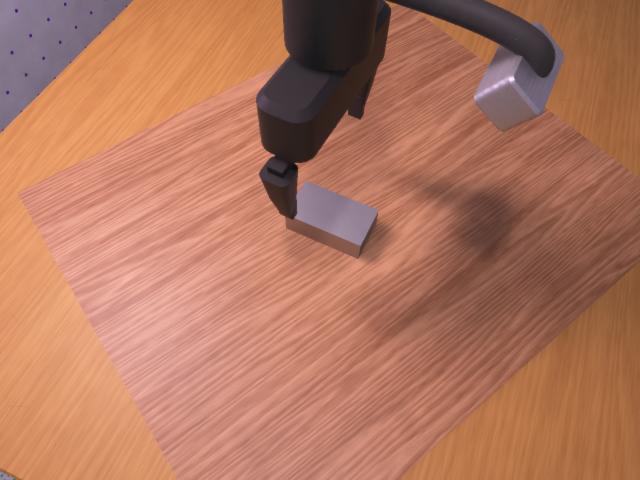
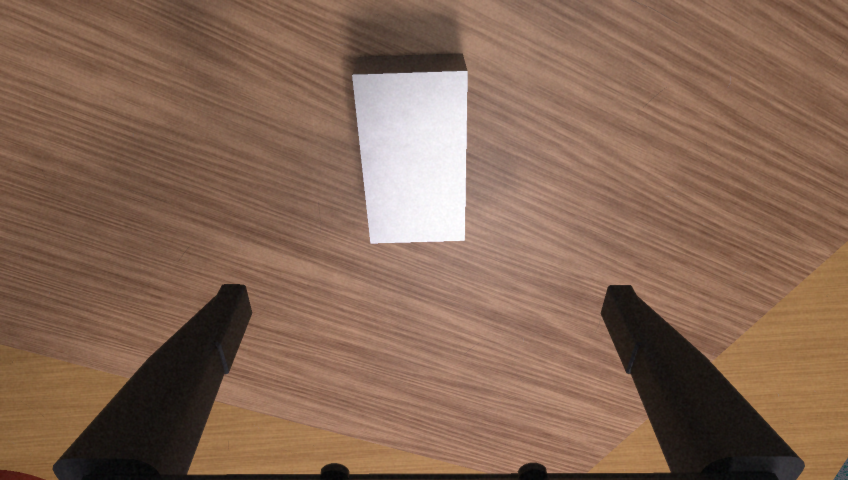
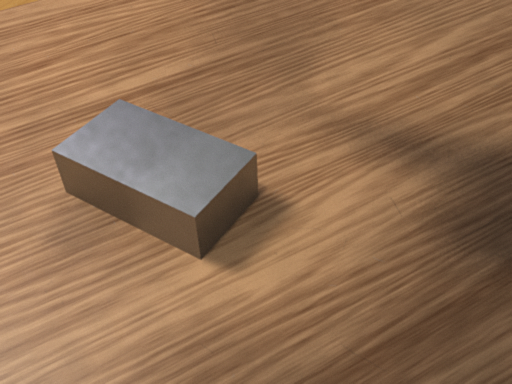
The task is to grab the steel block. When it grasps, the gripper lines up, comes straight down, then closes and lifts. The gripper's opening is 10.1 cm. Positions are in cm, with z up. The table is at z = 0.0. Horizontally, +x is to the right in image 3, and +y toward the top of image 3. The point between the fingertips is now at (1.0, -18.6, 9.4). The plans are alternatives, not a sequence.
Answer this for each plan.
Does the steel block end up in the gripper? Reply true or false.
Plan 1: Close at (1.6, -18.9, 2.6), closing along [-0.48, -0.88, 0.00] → false
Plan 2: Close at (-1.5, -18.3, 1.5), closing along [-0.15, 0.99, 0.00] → false
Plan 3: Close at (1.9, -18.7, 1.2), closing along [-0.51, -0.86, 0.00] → true
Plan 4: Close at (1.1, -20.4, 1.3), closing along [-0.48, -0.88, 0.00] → true
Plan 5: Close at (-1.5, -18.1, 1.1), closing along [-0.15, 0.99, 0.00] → false
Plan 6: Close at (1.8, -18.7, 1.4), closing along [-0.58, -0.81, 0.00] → true
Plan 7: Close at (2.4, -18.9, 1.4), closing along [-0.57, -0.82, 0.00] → true
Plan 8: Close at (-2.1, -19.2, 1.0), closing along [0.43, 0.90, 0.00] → false
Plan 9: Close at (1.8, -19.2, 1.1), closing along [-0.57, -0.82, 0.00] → true
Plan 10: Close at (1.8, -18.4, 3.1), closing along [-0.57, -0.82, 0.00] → false
